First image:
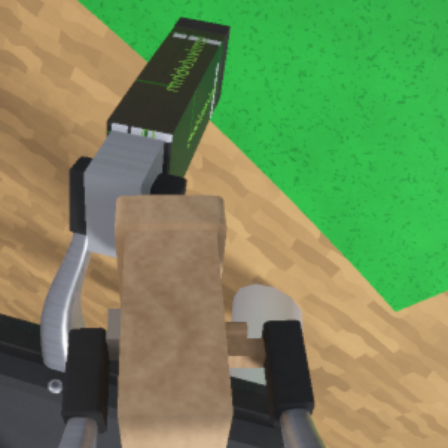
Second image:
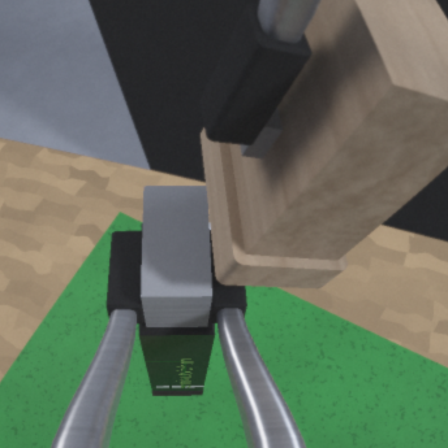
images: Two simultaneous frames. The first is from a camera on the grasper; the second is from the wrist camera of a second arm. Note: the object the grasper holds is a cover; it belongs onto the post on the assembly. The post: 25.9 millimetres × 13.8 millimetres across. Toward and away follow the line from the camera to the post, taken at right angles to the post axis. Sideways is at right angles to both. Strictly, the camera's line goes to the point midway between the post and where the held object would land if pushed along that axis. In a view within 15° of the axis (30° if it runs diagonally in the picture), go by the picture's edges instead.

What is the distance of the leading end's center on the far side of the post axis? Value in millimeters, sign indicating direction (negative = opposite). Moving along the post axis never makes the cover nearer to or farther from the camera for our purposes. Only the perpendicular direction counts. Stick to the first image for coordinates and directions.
-7
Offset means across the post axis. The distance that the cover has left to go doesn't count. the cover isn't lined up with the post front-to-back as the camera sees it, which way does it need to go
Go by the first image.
back, away from the camera
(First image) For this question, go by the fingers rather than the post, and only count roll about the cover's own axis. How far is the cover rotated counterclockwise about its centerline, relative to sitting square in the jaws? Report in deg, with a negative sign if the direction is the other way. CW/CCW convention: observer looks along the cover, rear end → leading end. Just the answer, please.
-3
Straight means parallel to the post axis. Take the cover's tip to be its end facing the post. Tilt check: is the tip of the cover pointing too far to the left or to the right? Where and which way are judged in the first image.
left
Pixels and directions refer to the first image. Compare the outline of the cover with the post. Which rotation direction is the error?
Counterclockwise
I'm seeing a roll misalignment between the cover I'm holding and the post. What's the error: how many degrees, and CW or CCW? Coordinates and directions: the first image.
3° CCW
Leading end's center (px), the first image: x=169, y=251
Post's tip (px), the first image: x=112, y=220
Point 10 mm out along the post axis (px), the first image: x=97, y=248
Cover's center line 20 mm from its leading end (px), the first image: x=170, y=322
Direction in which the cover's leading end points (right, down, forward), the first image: [-0.03, -0.79, 0.61]
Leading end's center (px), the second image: x=260, y=206
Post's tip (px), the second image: x=176, y=238
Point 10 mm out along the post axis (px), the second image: x=175, y=212
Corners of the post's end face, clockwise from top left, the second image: x=143, y=186, x=207, y=185, x=212, y=296, x=140, y=296
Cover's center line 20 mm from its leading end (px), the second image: x=308, y=145
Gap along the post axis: 8 mm
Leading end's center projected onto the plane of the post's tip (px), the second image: x=255, y=226
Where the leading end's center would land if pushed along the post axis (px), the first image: x=178, y=228
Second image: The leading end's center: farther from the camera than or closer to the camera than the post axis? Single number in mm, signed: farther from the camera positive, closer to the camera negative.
5
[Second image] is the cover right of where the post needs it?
yes
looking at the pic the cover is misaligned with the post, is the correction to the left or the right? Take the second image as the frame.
to the left
